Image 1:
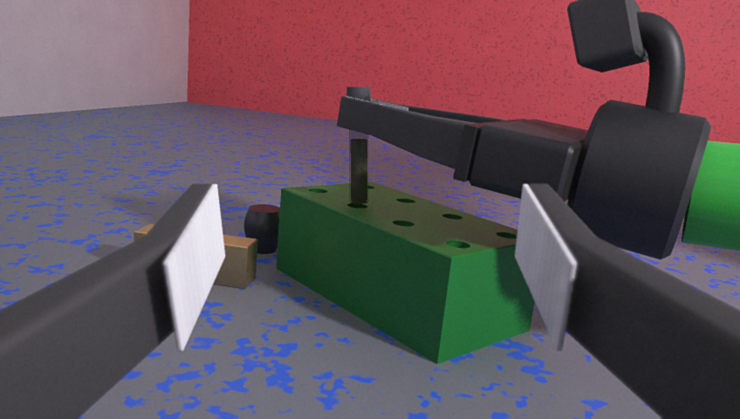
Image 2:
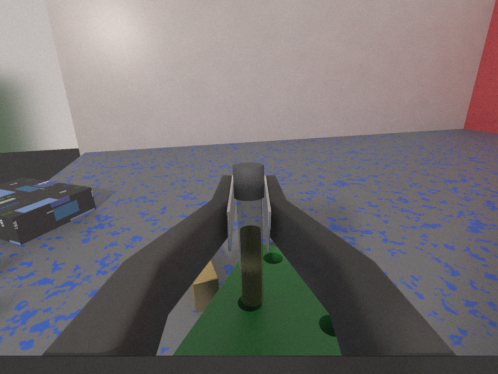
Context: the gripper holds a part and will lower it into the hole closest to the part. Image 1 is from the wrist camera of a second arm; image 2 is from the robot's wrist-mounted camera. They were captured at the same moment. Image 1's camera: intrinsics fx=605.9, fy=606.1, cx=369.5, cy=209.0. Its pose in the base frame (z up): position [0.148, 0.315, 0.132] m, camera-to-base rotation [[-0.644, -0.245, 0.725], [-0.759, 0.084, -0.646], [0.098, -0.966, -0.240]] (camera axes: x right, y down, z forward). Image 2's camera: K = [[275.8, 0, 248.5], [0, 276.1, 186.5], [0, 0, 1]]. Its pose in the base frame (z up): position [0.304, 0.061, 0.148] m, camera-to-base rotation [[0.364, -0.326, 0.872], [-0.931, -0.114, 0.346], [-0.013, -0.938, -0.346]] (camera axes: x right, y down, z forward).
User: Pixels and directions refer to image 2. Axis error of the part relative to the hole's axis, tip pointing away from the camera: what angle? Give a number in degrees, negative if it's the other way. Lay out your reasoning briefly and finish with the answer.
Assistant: Tip at (252, 299)
50 mm back along its center line: (249, 197)
If it were straight, that would be at (251, 201)
The difference has a component of 4.8 px further from the camera
At about 0.93 px/mm, that's 4.8 / 0.93 = 5.2 mm
Its tail end leans asin(5.2 / 50) = 6° that way, so its tip points nearer to the camera
Final answer: -6

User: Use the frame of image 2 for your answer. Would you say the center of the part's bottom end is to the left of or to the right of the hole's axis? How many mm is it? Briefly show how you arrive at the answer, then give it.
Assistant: Tip at (252, 299), hole at (249, 302)
Gap along the axis ≈ 1.8 mm
Pushed straight in, it lands at (252, 302)
Its miss has a component of 2.6 px to the right
Scale that way ≈ 2.12 px/mm
Offset = 2.6 / 2.12 = 1.2 mm
Final answer: 1.2 mm right

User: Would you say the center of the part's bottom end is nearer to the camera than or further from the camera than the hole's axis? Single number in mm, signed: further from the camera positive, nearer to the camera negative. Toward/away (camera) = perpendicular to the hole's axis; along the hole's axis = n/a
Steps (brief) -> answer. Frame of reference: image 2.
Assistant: Image 2: tip at (252, 299), hole at (249, 302)
Image 1: tip at (359, 202), hole at (357, 205)
Let g be the gap along the axis, d the offset away from image 2's camera, and s the offset to the right in image 2
s ≈ 1.2 mm
In image 2 it looks 1.2 mm out along the axis: 0.73 g + 0.68 d = 1.2
In image 1 it looks 0.7 mm across the axis (right is positive): -0.88 d + 0.47 s = 0.7
Solving: g = 1.8 mm, d = -0.2 mm
Final answer: -0.2
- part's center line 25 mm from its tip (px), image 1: (358, 158)
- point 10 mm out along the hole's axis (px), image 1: (359, 188)
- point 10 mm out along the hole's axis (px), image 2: (249, 284)
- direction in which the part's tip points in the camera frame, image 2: [0.03, 0.97, 0.25]
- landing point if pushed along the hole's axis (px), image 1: (358, 205)
